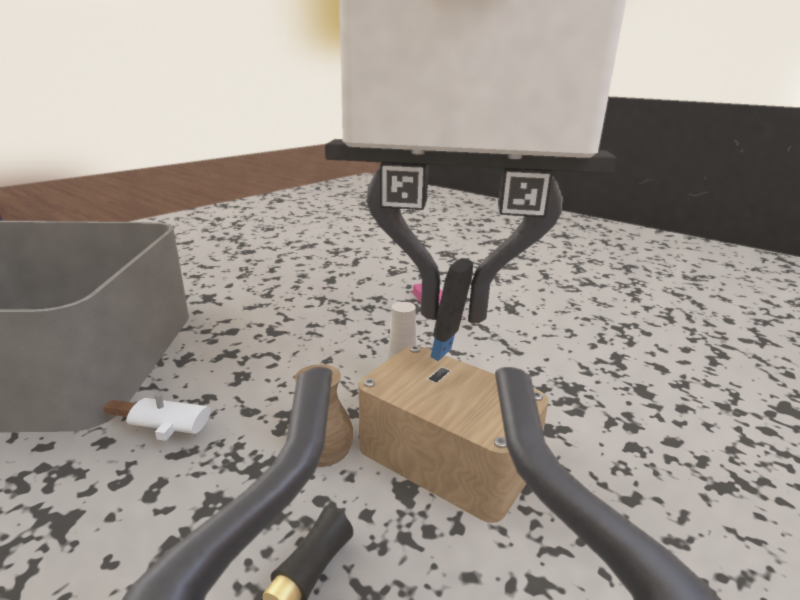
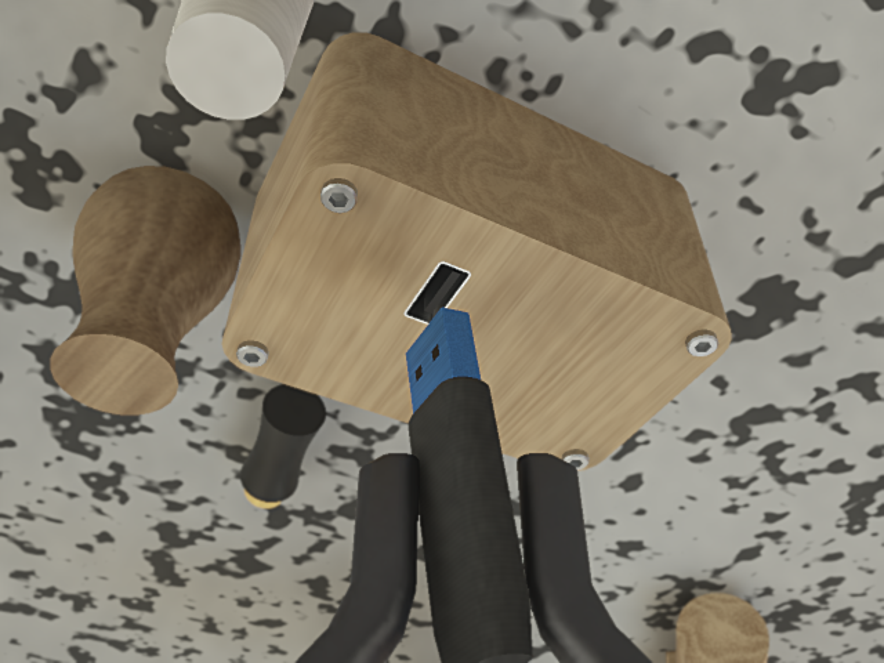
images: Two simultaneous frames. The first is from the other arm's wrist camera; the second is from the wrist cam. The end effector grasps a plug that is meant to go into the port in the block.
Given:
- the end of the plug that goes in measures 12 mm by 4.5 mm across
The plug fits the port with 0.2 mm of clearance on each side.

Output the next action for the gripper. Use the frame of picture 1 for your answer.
Swing the plug's rear end 7° left and 9° away from the camera, pivoting on its leading end. Shift the plug 2.2 mm towards the camera. Then guide it straight in.

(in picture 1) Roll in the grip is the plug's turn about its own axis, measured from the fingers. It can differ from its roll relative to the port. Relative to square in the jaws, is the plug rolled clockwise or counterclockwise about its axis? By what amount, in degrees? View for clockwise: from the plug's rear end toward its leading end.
Clockwise, 27°
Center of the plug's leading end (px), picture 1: (440, 353)
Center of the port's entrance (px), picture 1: (439, 374)
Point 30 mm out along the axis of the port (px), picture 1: (443, 317)
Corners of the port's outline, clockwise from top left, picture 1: (427, 379), (441, 367), (450, 370), (436, 382)
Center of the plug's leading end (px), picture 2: (436, 332)
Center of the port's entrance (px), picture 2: (436, 294)
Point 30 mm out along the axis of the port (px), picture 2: (435, 453)
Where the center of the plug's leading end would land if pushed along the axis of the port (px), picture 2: (436, 283)
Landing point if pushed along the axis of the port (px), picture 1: (439, 372)

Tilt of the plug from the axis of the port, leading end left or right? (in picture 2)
Left

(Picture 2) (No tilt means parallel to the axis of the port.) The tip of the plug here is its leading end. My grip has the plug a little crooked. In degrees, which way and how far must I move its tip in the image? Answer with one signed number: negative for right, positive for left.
-8°
